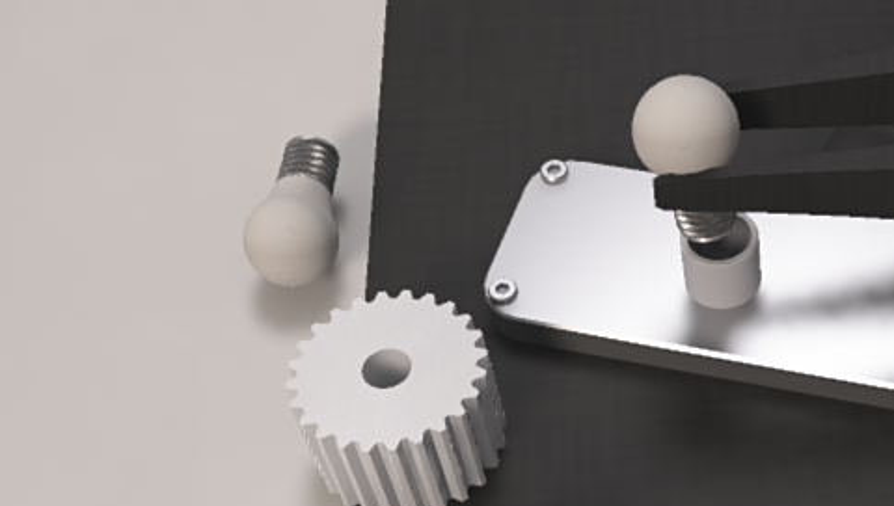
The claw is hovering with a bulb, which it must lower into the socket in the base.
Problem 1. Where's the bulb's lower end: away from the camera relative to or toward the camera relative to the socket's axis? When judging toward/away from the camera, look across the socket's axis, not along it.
Toward
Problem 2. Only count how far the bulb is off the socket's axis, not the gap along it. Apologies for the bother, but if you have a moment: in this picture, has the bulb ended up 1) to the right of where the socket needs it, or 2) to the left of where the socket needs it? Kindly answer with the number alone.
2
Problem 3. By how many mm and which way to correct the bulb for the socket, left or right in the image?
2.0 mm right
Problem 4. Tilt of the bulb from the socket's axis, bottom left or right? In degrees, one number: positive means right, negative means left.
5
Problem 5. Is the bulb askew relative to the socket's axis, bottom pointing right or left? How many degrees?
5° right
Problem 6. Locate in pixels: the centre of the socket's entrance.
x=719, y=235
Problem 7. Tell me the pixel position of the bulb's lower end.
x=707, y=220
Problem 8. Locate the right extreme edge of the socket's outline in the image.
x=751, y=232
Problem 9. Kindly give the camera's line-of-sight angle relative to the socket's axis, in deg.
41
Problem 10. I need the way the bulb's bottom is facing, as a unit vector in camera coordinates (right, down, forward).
[0.15, 0.57, 0.81]
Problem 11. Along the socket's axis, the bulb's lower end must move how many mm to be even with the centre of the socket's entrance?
6.8 mm
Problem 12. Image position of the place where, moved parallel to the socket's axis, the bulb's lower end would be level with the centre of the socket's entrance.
x=709, y=244
